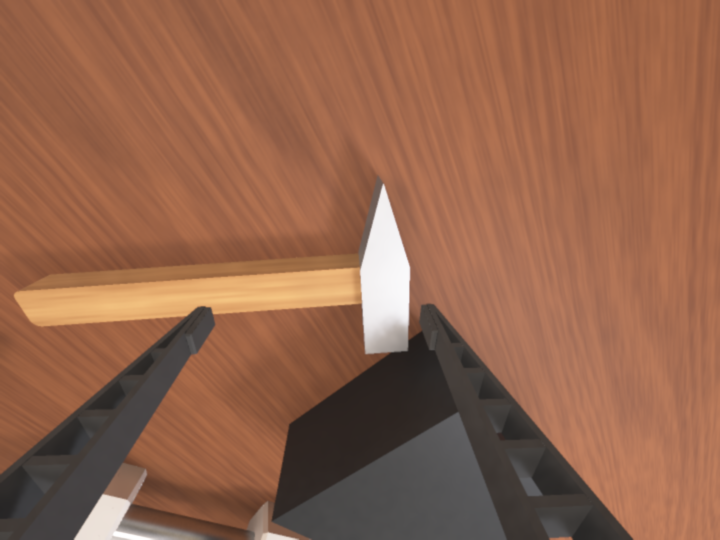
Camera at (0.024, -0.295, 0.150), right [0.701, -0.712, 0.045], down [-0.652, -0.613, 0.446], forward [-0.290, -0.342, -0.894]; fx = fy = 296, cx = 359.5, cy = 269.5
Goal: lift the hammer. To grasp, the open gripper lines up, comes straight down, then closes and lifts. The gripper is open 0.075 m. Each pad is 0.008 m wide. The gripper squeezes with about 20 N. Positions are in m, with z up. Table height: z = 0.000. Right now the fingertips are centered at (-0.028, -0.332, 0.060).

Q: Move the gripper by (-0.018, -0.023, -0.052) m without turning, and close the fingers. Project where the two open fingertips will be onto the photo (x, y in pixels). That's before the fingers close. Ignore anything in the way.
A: (268, 305) and (401, 303)

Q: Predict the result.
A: A finger hits the hammer on the way in.

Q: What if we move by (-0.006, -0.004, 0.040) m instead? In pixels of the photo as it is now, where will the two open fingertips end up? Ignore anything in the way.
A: (149, 431) and (444, 422)

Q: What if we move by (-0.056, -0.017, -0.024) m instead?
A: (199, 373) and (347, 370)

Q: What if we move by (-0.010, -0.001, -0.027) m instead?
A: (226, 295) and (391, 293)

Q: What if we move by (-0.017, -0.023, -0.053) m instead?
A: (270, 302) and (402, 301)

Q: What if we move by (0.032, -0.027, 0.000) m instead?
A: (329, 304) and (531, 302)

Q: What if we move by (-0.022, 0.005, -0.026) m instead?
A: (200, 306) and (364, 304)

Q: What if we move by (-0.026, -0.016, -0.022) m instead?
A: (232, 341) and (390, 338)
